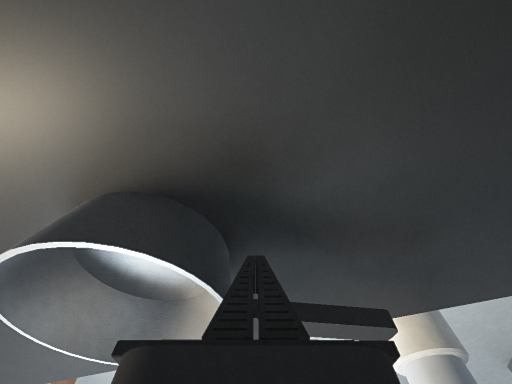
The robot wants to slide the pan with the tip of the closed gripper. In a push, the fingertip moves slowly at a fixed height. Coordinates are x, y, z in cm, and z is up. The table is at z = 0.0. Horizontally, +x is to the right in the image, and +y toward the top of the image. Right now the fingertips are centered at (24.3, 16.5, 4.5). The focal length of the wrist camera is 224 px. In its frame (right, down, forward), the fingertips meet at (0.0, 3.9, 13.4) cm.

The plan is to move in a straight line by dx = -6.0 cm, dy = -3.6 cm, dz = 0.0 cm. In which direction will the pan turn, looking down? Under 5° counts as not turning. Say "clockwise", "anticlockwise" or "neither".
neither

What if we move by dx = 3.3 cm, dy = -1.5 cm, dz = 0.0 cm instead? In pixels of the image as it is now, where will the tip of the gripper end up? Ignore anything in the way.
(308, 273)

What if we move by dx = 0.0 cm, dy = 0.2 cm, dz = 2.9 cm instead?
(255, 303)

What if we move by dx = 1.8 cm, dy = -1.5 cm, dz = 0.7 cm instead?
(284, 283)

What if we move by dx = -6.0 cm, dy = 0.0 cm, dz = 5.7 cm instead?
(101, 374)

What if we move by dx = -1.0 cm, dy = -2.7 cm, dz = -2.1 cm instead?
(242, 259)

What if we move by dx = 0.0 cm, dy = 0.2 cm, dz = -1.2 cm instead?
(255, 240)
